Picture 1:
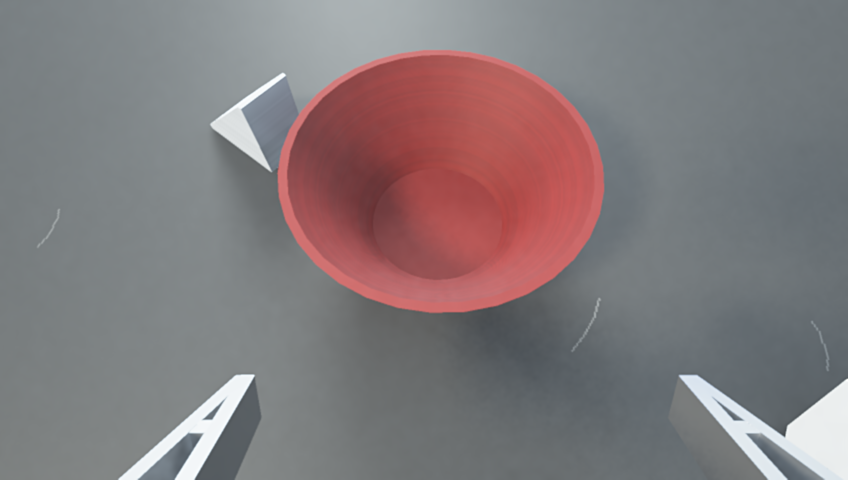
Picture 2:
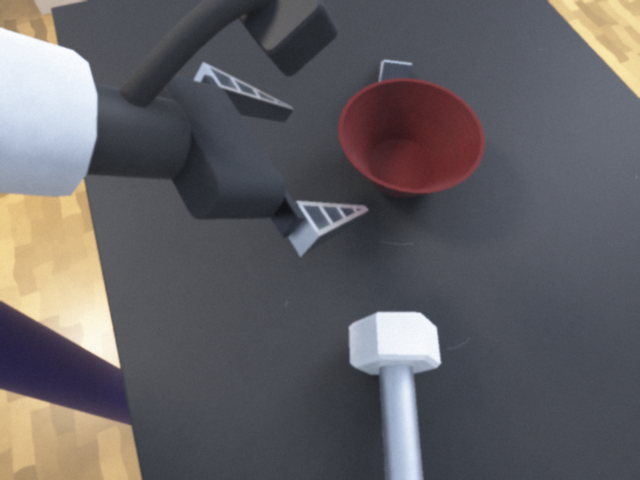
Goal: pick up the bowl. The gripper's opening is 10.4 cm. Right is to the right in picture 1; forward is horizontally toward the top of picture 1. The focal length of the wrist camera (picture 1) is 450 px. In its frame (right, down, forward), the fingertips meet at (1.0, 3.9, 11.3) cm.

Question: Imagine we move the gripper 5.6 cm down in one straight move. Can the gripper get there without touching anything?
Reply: Yes

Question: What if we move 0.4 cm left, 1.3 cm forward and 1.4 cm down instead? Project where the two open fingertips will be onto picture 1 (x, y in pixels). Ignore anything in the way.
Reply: (266, 358) and (624, 358)

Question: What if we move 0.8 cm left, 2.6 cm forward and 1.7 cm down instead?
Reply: (265, 318) and (598, 318)
